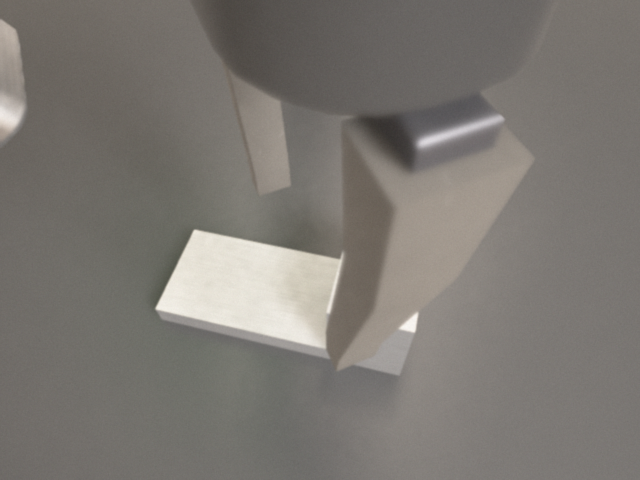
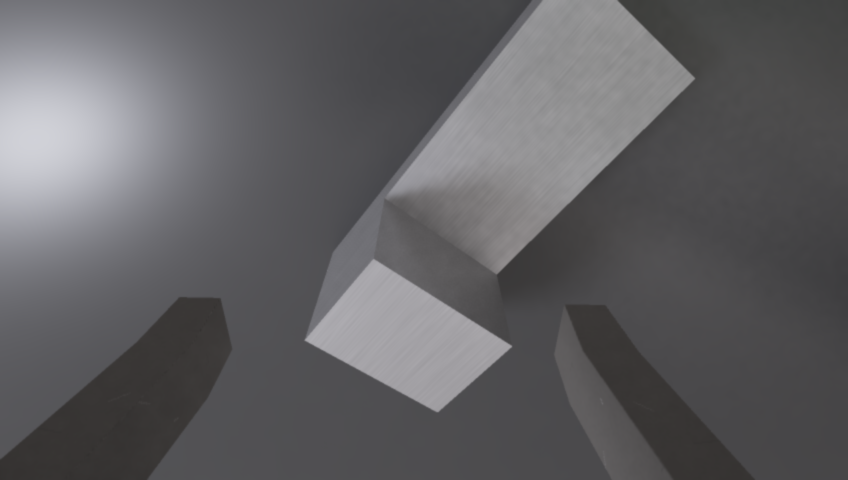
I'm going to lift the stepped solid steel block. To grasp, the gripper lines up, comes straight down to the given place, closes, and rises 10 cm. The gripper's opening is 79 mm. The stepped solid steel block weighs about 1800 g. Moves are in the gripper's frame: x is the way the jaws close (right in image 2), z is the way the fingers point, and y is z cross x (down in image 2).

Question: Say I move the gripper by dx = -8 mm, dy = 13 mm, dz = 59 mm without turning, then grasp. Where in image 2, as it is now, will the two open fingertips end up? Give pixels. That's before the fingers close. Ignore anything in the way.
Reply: (268, 245) and (491, 249)

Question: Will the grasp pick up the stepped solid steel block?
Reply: No.

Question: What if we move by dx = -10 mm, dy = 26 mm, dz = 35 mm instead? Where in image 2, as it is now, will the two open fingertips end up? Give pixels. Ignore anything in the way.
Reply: (248, 316) and (490, 320)

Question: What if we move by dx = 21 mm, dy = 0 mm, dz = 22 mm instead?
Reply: (330, 275) and (616, 280)

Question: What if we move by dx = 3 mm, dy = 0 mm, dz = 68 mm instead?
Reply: (301, 201) and (522, 205)
